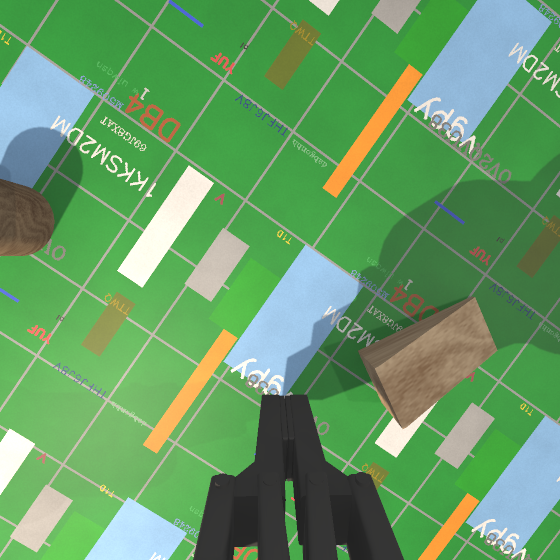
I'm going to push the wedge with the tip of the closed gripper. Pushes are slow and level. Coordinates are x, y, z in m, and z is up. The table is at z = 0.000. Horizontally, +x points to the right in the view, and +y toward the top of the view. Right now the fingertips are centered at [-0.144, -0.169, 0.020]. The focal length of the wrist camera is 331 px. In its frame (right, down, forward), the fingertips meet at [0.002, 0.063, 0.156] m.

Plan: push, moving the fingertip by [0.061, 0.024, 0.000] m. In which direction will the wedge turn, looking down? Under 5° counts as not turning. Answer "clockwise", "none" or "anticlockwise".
clockwise

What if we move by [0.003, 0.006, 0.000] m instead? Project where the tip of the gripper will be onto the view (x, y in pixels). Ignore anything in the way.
[290, 402]

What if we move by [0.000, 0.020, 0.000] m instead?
[283, 373]

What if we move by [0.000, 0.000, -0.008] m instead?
[283, 406]
